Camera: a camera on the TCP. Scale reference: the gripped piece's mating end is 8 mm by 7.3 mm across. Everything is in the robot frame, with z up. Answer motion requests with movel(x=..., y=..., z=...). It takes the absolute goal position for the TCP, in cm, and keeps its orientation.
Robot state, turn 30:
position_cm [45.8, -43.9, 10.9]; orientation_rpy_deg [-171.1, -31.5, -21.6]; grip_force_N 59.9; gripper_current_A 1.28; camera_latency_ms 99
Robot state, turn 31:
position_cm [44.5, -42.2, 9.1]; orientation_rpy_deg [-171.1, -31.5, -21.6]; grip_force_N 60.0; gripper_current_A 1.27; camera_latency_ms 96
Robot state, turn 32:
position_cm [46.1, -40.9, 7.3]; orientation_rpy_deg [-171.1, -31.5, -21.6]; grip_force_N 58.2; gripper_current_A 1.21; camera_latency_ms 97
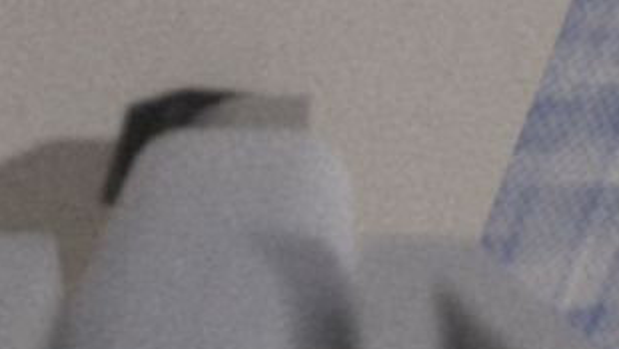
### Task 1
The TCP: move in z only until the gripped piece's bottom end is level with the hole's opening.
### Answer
movel(x=46.1, y=-40.9, z=7.0)
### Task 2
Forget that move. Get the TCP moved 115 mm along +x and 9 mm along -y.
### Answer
movel(x=57.6, y=-41.8, z=7.3)
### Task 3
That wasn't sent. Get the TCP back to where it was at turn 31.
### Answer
movel(x=44.5, y=-42.2, z=9.1)
